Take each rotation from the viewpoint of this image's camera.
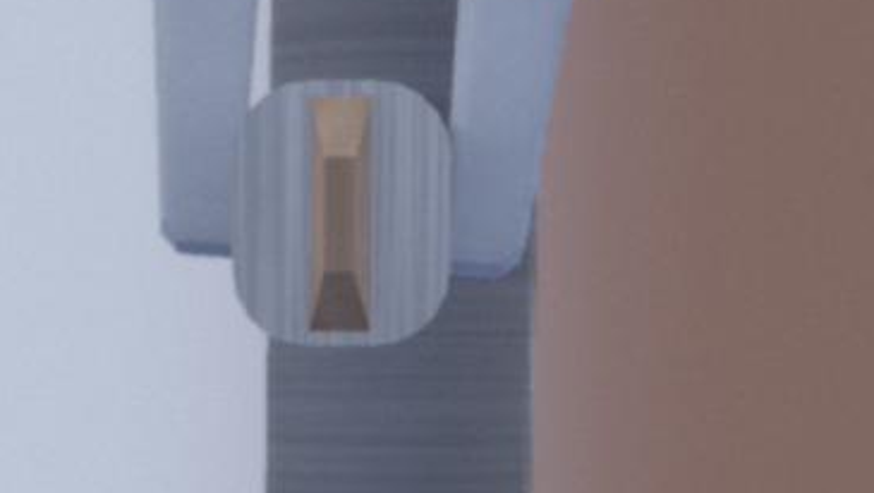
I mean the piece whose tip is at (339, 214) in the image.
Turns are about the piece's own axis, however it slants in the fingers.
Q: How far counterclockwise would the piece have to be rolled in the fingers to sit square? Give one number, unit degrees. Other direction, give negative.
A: -4
